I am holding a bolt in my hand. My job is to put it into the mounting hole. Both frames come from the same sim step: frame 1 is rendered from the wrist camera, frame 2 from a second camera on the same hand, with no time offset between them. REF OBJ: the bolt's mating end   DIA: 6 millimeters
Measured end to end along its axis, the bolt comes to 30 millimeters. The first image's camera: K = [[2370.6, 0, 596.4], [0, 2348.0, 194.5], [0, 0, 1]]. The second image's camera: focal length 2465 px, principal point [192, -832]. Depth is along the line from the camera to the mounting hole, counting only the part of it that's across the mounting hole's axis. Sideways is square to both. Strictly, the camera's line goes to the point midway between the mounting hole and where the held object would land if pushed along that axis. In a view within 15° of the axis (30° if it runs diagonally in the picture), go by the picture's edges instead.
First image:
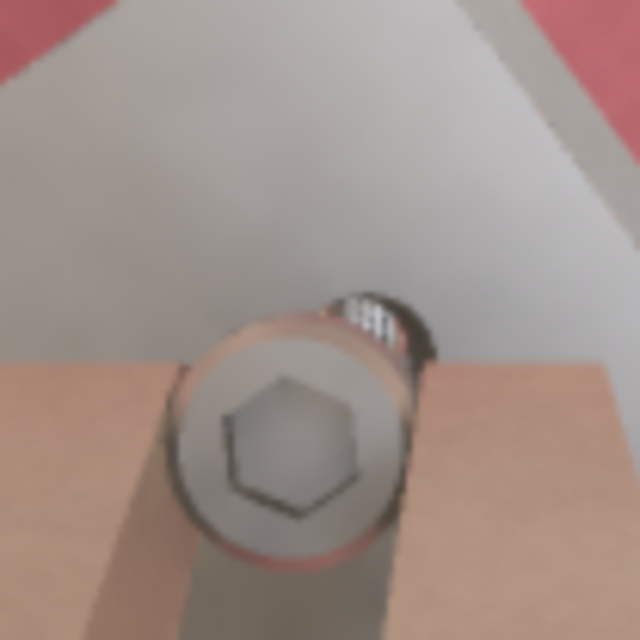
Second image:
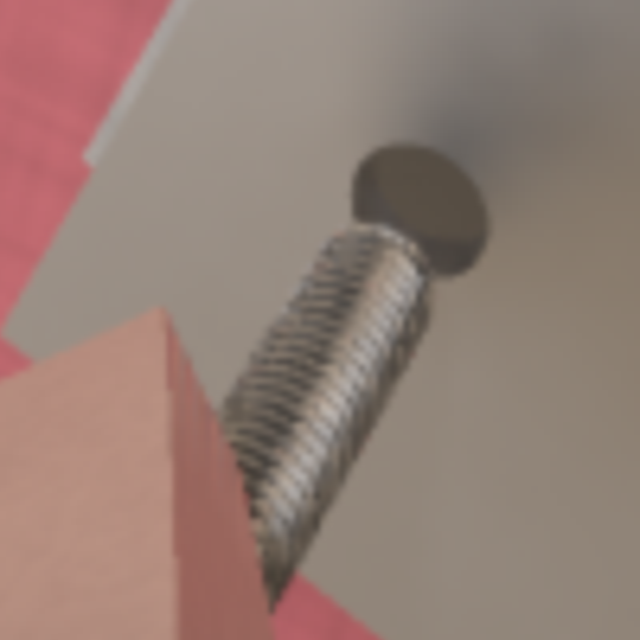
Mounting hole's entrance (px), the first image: [368, 362]
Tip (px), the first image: [351, 358]
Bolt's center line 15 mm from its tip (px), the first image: [325, 397]
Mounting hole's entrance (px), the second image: [418, 211]
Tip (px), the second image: [378, 279]
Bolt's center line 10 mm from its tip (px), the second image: [301, 410]
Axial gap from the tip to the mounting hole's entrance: 4.7 mm
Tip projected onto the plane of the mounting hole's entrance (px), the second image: [410, 223]
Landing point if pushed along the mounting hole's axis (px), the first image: [359, 348]
